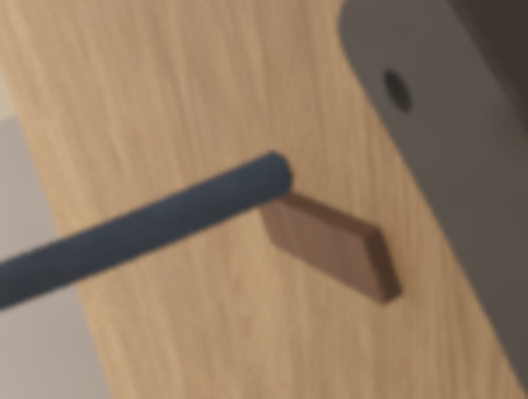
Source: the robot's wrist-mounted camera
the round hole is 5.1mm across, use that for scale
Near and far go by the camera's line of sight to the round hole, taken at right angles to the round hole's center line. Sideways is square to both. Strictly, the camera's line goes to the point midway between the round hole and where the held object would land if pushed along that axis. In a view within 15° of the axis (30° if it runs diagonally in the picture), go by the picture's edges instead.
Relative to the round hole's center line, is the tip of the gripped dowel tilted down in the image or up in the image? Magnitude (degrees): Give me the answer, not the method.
Down, 5°
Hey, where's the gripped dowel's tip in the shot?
(286, 169)
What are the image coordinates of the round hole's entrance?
(397, 91)
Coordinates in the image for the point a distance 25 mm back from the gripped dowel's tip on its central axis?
(51, 267)
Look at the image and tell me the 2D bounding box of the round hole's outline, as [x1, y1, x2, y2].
[383, 68, 411, 113]
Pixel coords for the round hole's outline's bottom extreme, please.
(408, 113)
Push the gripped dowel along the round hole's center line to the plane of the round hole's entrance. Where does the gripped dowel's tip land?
(402, 101)
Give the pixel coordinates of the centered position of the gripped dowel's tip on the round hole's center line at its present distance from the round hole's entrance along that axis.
(280, 159)
